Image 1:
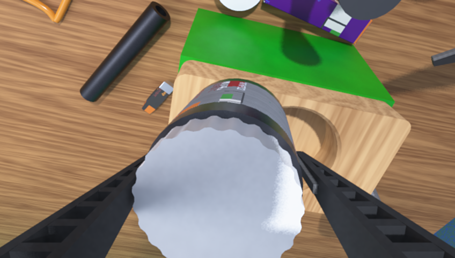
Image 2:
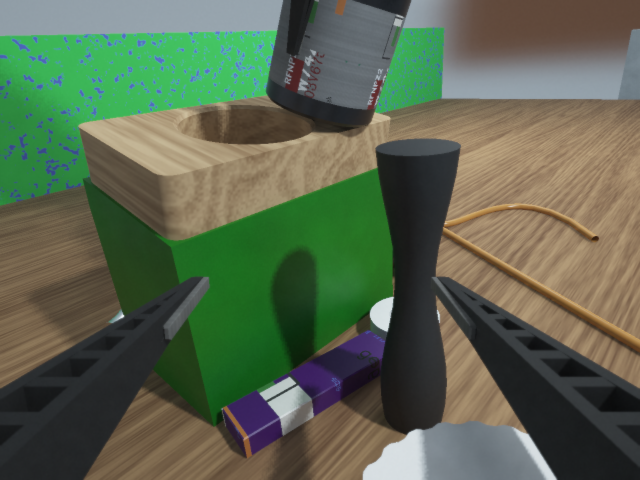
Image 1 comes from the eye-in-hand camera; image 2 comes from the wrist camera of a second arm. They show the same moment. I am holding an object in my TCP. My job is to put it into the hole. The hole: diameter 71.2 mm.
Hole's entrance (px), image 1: [284, 156]
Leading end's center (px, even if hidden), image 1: [235, 128]
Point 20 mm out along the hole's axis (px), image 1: [290, 176]
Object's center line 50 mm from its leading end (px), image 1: [226, 166]
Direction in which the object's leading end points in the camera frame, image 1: [0.11, -0.33, 0.94]
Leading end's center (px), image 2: [318, 108]
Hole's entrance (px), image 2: [246, 122]
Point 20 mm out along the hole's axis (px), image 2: [245, 83]
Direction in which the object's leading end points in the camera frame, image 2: [-0.26, 0.83, 0.49]
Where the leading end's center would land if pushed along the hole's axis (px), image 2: [318, 118]
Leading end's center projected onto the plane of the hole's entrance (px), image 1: [235, 123]

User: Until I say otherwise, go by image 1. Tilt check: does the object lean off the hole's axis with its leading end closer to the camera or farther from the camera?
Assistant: Farther

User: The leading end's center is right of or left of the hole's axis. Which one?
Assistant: Left

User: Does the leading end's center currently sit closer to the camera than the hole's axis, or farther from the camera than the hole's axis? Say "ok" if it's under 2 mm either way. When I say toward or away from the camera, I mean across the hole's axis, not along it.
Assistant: Closer

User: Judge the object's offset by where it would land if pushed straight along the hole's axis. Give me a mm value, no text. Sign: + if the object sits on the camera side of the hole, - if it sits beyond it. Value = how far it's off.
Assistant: 32.0

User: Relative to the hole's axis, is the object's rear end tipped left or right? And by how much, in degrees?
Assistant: Left, 4°

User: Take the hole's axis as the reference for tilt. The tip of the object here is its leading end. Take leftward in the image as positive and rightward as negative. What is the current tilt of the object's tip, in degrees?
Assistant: -4°

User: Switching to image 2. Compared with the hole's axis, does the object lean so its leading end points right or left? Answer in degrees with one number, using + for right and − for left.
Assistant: -12

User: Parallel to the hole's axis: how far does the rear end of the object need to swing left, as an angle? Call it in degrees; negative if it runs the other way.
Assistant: 12
